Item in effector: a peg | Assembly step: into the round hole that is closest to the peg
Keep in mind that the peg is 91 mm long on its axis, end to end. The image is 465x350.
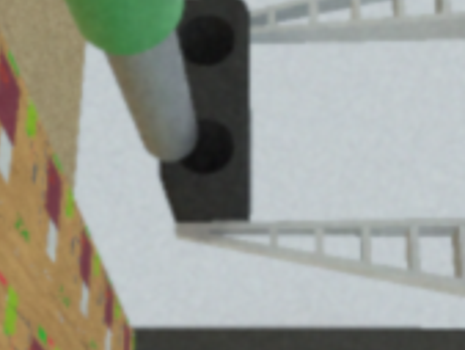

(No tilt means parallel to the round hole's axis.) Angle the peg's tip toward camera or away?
toward
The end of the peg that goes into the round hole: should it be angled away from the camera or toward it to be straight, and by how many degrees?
Toward the camera, 2°
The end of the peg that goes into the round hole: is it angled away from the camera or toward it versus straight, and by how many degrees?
Away from the camera, 2°
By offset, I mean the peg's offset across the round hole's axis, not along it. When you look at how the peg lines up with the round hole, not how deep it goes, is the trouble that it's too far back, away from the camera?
Yes
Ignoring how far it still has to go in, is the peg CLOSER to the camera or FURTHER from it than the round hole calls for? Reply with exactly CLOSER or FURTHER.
FURTHER
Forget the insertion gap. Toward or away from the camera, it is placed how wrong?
Too far away from the camera
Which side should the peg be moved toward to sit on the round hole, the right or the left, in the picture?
right
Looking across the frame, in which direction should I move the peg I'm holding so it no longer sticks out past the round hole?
To the right.
